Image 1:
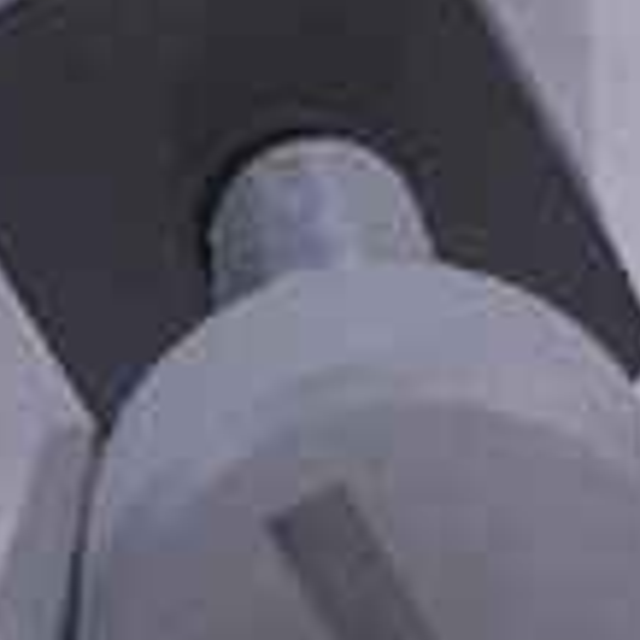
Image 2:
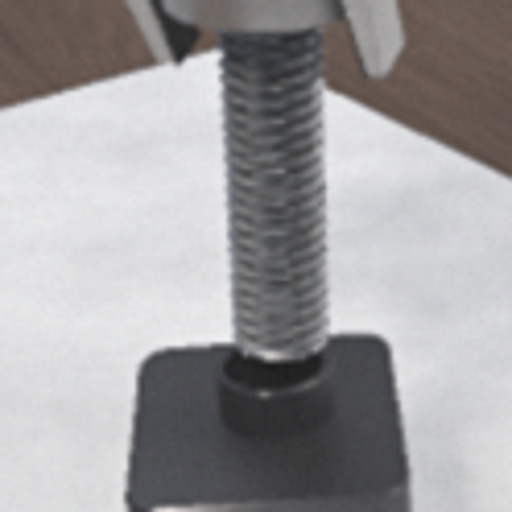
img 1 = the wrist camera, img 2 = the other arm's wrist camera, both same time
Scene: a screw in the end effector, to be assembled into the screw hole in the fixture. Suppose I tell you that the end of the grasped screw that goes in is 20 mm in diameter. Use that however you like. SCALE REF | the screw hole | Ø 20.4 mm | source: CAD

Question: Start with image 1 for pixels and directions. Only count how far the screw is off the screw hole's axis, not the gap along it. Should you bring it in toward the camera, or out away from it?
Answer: Out away from it
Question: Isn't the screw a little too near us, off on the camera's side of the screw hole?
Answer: Yes
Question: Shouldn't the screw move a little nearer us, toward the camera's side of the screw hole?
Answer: No
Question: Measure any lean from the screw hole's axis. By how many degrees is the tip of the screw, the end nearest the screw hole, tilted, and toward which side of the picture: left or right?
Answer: 4° to the left
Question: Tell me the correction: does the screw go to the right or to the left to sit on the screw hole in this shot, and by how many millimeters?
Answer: To the left, 2 millimeters
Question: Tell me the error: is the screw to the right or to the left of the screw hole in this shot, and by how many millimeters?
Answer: To the right, 2 millimeters
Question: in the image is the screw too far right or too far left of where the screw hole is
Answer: too far right
